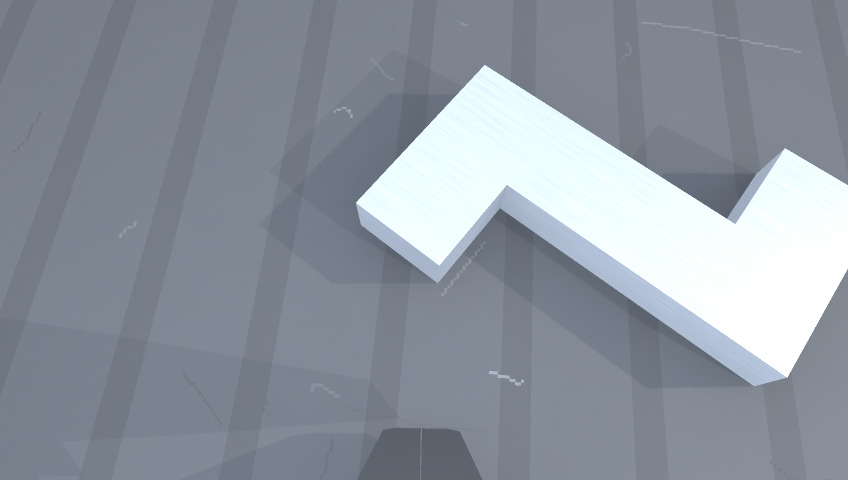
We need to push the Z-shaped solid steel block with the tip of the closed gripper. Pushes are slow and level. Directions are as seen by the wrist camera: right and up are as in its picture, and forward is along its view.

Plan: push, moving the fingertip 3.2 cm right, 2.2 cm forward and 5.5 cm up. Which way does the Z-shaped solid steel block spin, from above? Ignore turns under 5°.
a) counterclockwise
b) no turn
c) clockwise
c

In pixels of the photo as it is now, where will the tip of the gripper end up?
(574, 138)

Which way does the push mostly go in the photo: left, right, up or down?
up

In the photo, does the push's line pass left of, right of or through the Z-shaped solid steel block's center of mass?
Left of it

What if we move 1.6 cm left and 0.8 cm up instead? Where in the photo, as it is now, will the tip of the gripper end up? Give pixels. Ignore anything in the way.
(327, 390)

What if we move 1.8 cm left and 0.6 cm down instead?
(318, 473)

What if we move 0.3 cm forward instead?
(421, 430)

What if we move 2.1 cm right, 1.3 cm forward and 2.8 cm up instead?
(527, 267)
